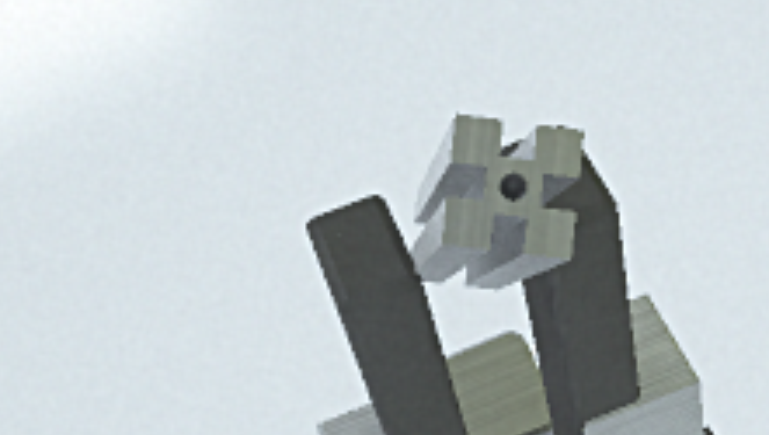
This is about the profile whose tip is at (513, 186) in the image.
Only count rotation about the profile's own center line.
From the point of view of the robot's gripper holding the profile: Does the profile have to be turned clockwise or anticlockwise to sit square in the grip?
clockwise
